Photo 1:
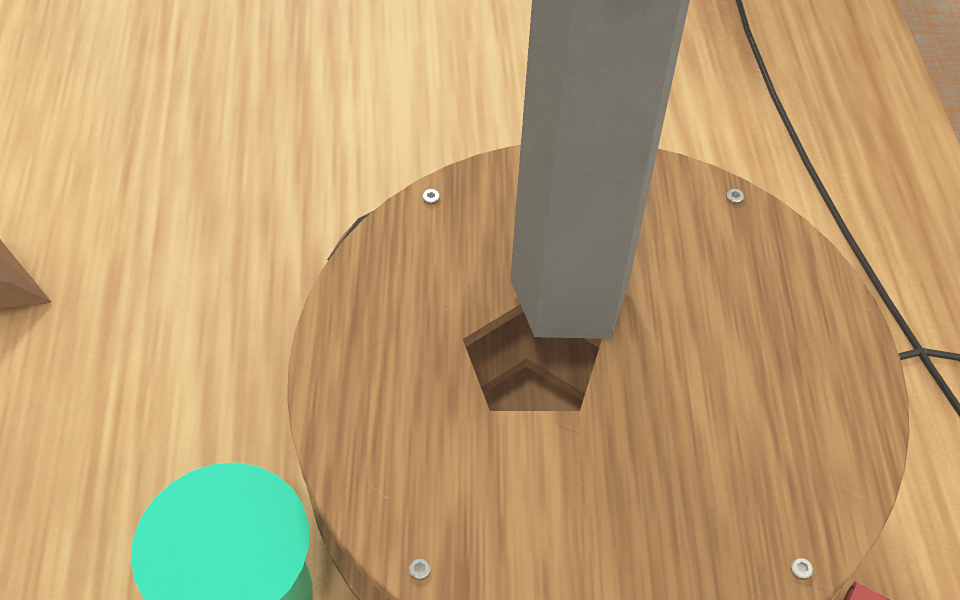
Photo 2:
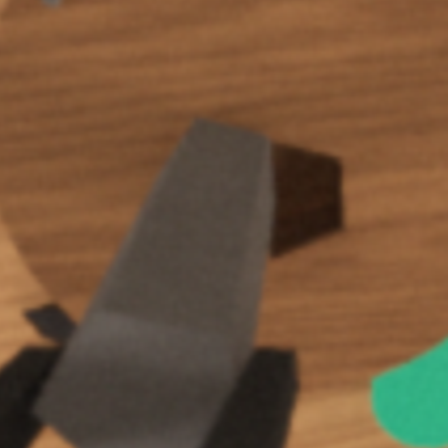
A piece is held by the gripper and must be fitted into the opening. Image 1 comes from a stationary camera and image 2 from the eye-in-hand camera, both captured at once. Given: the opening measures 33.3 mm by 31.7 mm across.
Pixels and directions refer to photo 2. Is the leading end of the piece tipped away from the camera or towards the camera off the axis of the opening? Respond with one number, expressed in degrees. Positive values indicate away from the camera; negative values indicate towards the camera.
+1
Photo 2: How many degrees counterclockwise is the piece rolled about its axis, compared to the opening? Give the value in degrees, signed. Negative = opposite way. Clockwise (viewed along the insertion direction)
-1
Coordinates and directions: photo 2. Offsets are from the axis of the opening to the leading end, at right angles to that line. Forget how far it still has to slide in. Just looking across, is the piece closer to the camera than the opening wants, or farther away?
closer
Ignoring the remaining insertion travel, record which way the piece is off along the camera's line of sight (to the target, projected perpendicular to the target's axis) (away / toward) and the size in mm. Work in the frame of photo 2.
Toward, 7.5 mm
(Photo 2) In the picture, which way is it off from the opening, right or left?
left
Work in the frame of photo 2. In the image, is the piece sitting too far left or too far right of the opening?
Left
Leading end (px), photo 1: (570, 296)
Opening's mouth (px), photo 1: (533, 358)
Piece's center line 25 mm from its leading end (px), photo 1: (580, 227)
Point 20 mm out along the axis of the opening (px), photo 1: (536, 309)
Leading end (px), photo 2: (221, 172)
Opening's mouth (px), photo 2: (288, 198)
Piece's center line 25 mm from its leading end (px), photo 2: (211, 201)
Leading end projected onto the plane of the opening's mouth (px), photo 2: (221, 169)
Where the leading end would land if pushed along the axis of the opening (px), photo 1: (569, 303)
